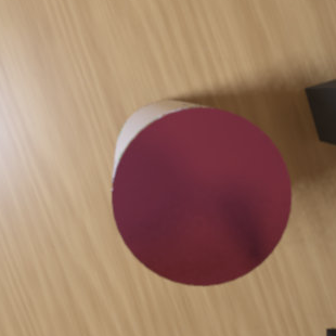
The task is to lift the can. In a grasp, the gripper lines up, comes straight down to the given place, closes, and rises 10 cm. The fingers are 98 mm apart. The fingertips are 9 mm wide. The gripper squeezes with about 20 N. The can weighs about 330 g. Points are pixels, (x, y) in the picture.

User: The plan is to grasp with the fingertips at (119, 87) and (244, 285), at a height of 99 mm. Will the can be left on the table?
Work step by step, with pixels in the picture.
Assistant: Way in: clear.
The fingers overlap it by 23 mm from their tips.
Width at the pads: 65 mm
Once gripped, the pads press on it head-on.
Weight: about 330 g
Center of mass: (180, 168), 4 mm horizontally from the middle of where it's gripped
The pads can hold that.
Answer: No.
